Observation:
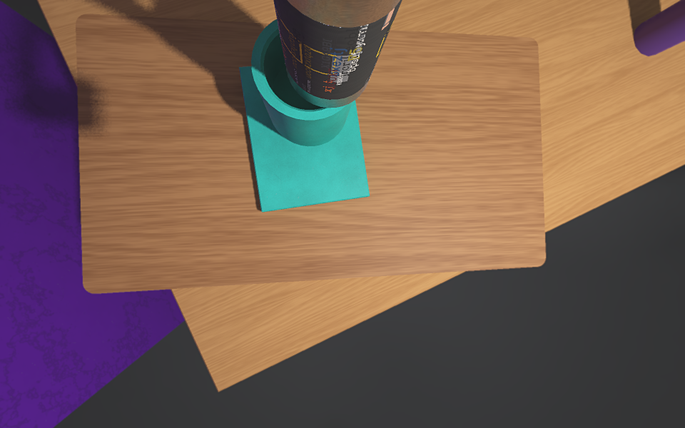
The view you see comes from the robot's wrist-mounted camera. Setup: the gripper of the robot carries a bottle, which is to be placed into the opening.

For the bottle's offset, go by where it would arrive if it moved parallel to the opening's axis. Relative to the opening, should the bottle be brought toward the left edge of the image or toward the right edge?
It should be brought toward the left edge.

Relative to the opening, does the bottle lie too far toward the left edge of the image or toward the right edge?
It lies too far toward the right edge.
